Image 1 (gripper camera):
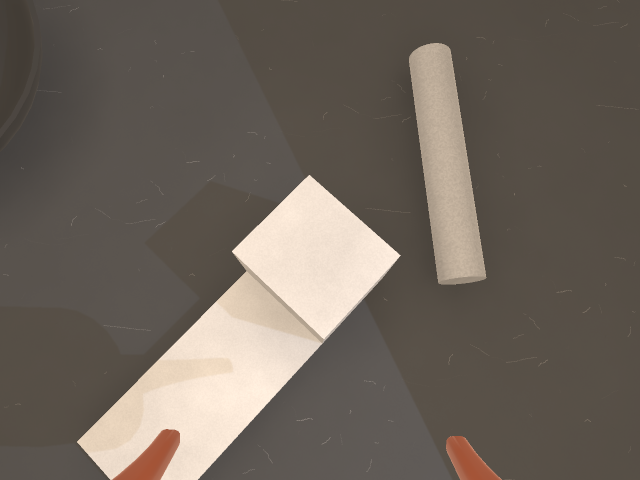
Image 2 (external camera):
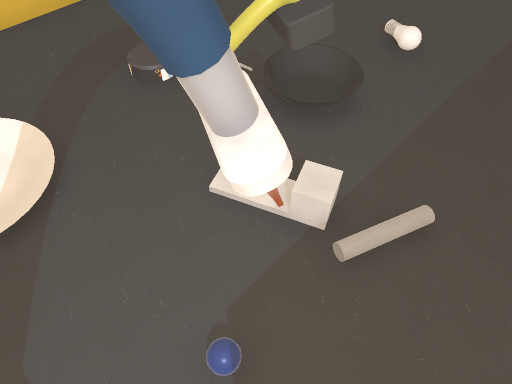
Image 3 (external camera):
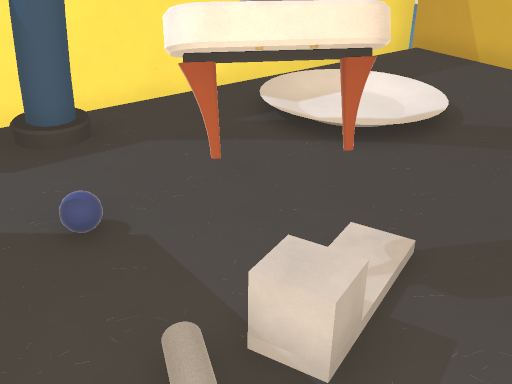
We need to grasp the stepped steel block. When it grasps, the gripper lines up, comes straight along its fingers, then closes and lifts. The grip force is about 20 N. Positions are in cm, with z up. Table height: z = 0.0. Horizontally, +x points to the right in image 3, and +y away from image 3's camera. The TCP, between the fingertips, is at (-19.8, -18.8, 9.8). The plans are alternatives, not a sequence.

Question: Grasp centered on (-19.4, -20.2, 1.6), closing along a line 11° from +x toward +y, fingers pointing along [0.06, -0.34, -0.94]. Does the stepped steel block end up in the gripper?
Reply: No.

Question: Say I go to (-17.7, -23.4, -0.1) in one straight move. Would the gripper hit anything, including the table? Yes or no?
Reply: Yes

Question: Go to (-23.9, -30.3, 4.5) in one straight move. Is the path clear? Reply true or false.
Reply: false

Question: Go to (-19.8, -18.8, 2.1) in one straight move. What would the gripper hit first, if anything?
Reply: Nothing

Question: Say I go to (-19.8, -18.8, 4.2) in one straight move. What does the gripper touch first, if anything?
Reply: Nothing
